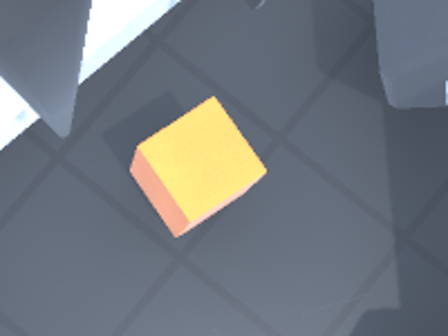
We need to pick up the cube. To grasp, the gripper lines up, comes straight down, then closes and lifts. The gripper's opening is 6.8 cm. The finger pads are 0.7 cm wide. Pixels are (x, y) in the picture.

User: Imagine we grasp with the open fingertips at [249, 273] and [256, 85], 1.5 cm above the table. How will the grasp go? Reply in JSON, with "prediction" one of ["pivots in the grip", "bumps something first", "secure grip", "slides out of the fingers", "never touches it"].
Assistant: {"prediction": "slides out of the fingers"}
